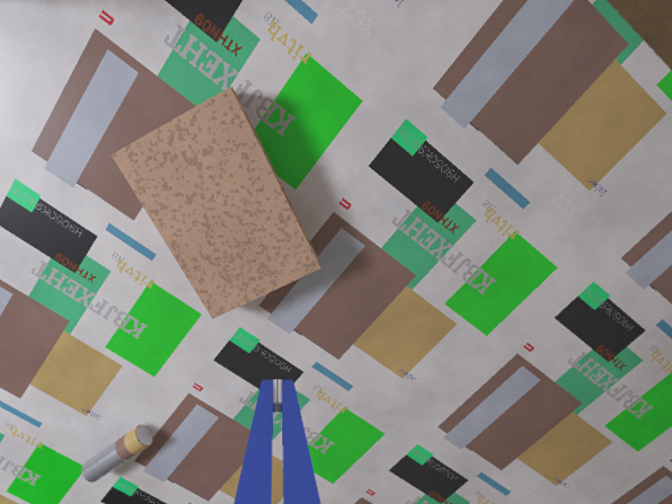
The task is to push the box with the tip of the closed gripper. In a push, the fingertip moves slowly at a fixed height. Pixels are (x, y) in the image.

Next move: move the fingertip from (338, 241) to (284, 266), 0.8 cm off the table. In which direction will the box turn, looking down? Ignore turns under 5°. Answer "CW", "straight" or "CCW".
CW
